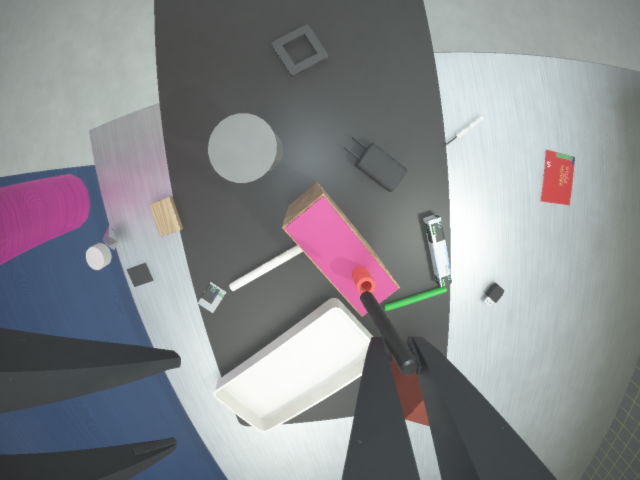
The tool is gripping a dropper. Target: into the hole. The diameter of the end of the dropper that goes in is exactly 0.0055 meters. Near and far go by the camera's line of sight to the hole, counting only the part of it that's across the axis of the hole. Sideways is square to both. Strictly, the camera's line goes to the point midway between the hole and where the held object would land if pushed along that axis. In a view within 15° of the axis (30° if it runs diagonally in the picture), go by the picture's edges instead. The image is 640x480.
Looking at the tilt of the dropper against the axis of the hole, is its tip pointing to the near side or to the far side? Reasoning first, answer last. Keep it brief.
If it were straight, the dropper would be seen about 25° from end-on
It's seen about 27° from end-on
Its rear end leans 27 - 25 = 2° to the far side, so its tip points to the near side
=> Near side

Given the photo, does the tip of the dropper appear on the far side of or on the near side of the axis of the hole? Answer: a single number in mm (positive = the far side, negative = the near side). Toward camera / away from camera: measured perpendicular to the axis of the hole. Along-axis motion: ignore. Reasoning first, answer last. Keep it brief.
Tip at (359, 286), hole at (366, 286)
Gap along the axis ≈ 9.3 mm
Pushed straight in, it lands at (357, 281)
Its miss has a component of 8.2 px to the near side
Scale that way ≈ 1.33 px/mm
Offset = 8.2 / 1.33 = 6.2 mm
=> -6.2

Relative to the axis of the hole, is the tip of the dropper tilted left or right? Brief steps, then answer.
Tip at (359, 286)
50 mm back along its center line: (383, 324)
If it were straight, that would be at (375, 324)
The difference has a component of 7.1 px right
At about 1.96 px/mm, that's 7.1 / 1.96 = 3.6 mm
Its rear end leans asin(3.6 / 50) = 4° that way, so its tip points left
=> Left
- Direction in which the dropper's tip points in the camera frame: [-0.13, -0.26, 0.96]
